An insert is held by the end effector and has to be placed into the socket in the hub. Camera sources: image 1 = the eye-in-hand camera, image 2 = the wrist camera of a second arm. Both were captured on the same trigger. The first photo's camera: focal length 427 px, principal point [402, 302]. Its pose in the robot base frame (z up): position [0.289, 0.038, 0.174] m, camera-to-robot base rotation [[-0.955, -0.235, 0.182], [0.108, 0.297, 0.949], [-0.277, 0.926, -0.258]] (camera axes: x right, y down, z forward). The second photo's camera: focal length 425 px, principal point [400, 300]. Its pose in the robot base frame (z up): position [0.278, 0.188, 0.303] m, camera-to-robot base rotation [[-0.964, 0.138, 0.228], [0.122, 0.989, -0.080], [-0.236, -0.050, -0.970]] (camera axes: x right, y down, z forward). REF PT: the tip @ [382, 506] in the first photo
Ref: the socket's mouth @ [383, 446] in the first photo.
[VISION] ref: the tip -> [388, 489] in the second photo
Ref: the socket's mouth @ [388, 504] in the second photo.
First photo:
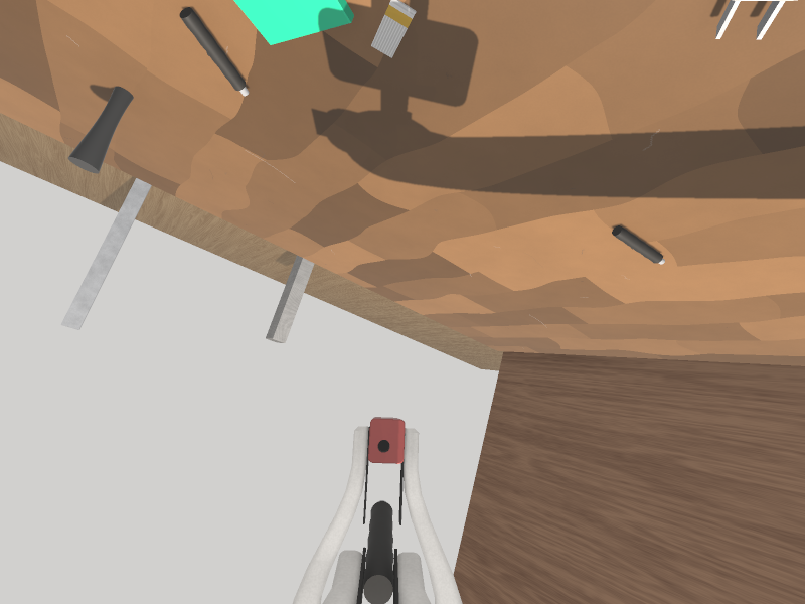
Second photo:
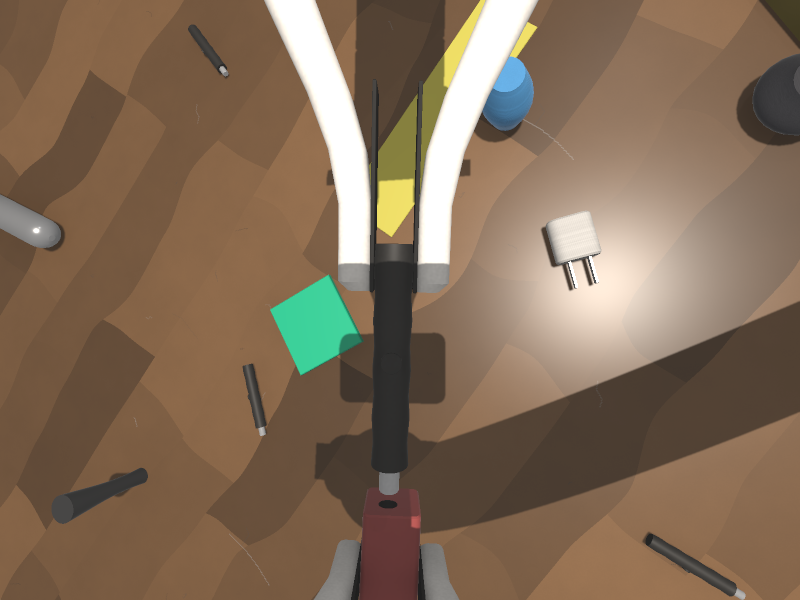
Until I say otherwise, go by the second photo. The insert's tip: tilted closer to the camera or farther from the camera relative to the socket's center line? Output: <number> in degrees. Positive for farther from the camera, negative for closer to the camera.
10
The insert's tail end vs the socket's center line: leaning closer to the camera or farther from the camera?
Closer
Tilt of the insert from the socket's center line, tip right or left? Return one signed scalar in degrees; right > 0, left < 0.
1
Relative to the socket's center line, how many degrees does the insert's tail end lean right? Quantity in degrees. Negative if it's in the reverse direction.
-1
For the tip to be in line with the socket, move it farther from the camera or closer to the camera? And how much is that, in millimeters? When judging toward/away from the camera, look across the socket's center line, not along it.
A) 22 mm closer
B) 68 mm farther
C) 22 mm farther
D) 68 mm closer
C
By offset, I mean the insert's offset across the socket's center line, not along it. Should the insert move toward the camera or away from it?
away
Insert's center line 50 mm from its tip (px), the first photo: [378, 577]
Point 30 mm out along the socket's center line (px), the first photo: [385, 452]
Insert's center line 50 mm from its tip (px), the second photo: [393, 271]
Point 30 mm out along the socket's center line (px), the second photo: [392, 395]
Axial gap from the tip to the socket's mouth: 13 mm
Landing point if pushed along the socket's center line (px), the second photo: [386, 546]
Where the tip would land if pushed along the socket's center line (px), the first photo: [381, 499]
